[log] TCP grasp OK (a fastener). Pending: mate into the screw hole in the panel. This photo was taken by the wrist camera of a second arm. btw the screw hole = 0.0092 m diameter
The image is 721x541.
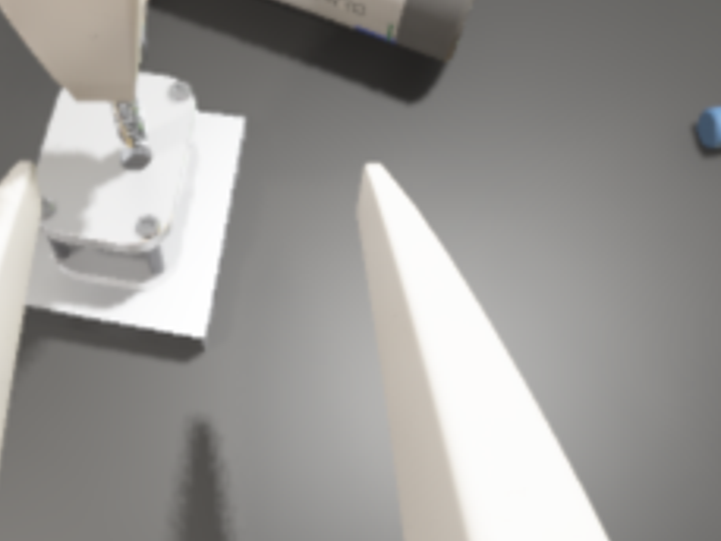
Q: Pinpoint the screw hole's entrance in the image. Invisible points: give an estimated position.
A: [135, 156]

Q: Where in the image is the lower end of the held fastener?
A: [133, 135]

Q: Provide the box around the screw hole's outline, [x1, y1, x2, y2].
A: [119, 142, 152, 171]

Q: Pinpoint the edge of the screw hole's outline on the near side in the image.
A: [138, 171]

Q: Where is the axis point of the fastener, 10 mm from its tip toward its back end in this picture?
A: [129, 117]

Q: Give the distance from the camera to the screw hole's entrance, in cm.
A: 22.3 cm

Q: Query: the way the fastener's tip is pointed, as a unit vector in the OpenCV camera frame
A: [0.04, 0.41, 0.91]

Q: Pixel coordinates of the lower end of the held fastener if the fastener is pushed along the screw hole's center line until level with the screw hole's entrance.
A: [137, 154]

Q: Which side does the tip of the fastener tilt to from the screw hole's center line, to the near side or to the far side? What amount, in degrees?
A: far side, 3 degrees
